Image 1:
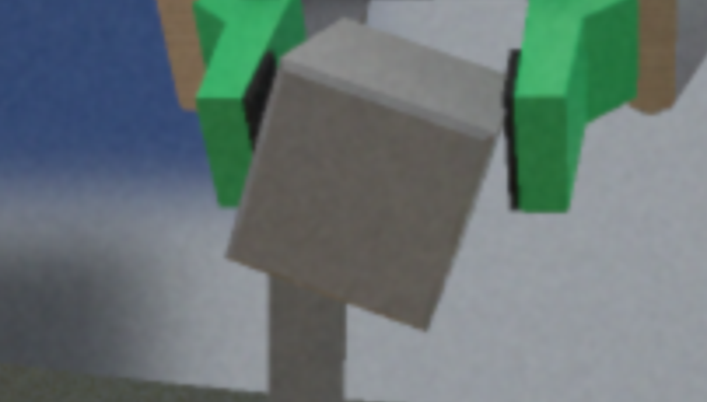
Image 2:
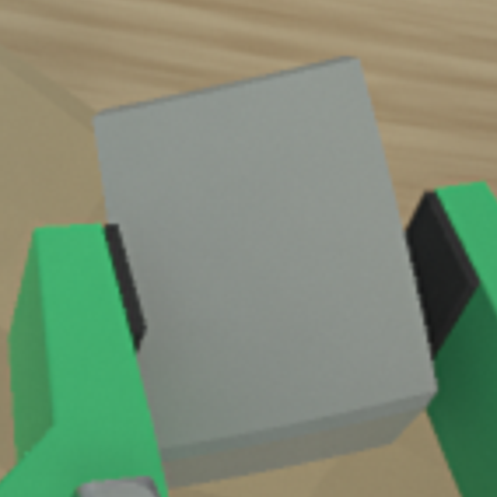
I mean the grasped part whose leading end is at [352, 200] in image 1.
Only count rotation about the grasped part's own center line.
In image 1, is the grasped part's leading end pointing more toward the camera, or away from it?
toward
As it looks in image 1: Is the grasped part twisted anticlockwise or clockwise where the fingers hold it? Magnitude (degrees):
20° clockwise
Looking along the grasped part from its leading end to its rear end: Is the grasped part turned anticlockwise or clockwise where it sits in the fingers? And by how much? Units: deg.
20° clockwise
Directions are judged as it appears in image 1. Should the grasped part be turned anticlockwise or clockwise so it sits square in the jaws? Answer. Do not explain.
anticlockwise
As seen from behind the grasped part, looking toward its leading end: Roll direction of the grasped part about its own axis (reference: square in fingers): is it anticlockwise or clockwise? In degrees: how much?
20° anticlockwise
